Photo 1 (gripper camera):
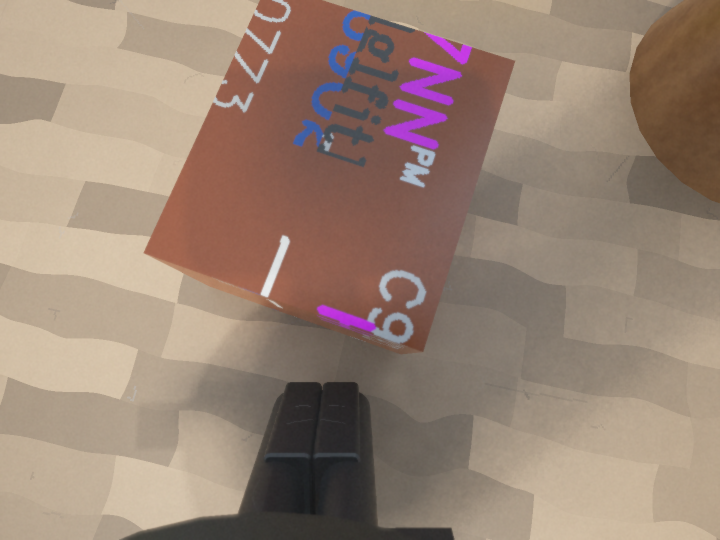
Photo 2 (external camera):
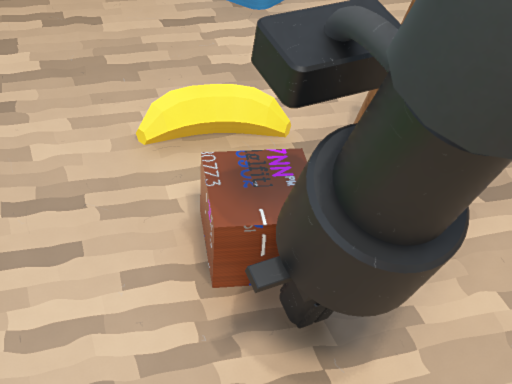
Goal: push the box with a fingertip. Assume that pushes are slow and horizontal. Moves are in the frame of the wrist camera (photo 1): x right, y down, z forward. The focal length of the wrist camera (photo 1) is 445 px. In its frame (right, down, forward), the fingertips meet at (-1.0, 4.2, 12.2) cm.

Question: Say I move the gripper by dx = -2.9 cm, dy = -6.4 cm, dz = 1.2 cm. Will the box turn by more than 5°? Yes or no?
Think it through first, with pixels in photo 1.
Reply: The push goes from (322, 421) to (228, 195).
In photo 1, it goes mostly up.
The center of mass is at (341, 189). Projected to the push's height, it's at (342, 206).
The push's line passes left of the center of mass.
Pushing up, left of the center of mass, turns it clockwise.
Answer: Yes

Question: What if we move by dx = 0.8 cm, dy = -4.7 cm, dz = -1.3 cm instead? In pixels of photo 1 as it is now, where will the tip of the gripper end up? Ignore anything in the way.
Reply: (349, 247)

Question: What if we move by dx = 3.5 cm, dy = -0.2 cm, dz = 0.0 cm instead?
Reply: (449, 414)
